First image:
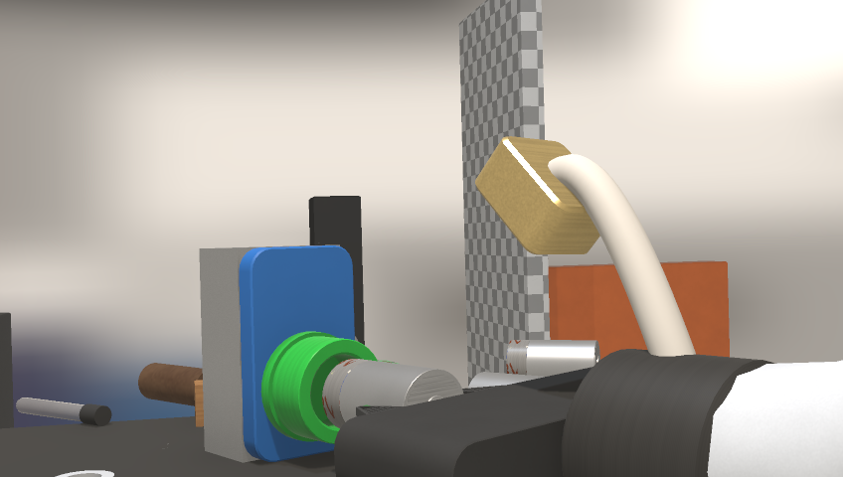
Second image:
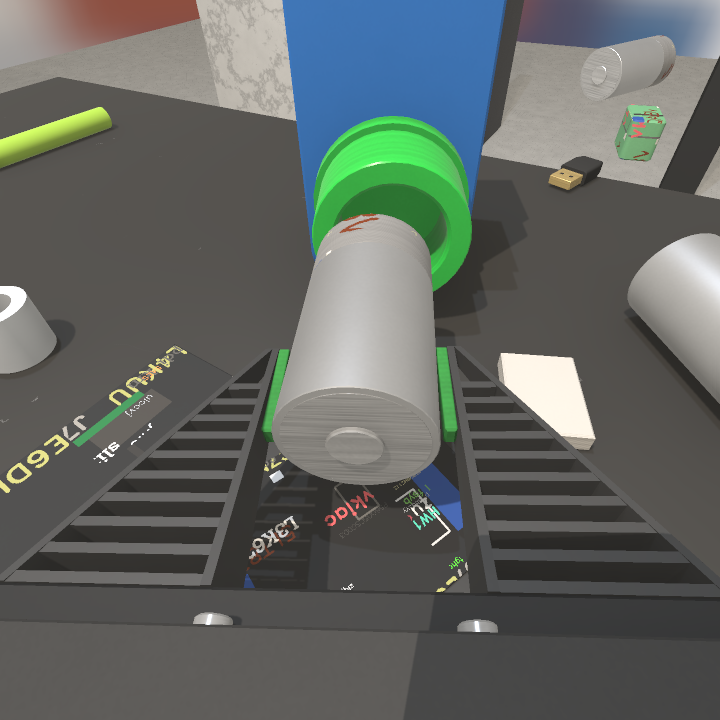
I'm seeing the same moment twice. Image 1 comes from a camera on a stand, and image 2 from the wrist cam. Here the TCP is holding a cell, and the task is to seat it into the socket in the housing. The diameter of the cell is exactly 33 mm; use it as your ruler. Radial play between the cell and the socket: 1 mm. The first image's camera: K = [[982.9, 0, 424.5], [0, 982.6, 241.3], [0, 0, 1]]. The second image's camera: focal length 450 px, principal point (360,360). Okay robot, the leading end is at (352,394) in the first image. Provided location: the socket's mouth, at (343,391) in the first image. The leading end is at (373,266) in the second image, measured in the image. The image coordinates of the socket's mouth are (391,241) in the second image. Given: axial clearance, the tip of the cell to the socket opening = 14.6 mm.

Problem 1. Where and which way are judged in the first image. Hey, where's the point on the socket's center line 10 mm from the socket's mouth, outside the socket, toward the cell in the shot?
(355,393)
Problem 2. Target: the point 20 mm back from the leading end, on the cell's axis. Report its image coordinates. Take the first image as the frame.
(377,398)
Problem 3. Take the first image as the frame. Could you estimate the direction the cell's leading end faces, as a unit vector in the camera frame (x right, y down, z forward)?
[-0.62, 0.02, 0.79]
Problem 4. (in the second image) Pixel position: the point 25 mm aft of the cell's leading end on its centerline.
(367,322)
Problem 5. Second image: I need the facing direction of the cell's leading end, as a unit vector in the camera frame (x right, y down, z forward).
[0.08, -0.71, 0.70]
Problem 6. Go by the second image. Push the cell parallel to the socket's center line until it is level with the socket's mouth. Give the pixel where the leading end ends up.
(374,239)
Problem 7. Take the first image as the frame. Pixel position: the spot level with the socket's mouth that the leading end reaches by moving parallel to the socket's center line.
(333,391)
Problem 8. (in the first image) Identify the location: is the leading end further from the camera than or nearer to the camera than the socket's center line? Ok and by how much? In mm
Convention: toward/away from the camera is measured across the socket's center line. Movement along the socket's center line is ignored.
5.3 mm nearer
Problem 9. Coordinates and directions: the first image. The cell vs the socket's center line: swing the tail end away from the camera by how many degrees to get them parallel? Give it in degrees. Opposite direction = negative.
2
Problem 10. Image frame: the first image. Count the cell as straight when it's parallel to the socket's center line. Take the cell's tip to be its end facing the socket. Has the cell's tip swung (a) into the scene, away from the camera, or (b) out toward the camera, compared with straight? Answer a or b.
a
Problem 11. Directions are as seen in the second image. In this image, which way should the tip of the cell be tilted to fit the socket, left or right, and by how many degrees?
Left, 2 degrees
